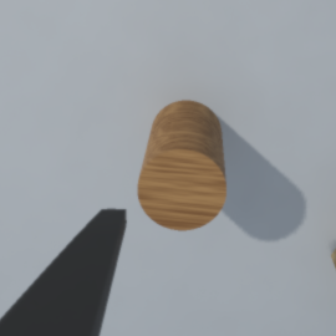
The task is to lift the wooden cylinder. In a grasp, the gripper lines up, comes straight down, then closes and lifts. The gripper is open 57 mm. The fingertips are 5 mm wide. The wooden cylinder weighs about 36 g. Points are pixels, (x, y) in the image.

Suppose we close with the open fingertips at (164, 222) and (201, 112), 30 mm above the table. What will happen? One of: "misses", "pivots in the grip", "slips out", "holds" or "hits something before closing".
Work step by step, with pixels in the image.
Way in: clear.
The fingers overlap it by 33 mm from their tips.
Width at the pads: 35 mm
Once gripped, the pads press on it head-on.
Weight: about 36 g
Center of mass: (184, 159), 1 mm horizontally from the middle of where it's gripped
The pads can hold that.
Answer: holds
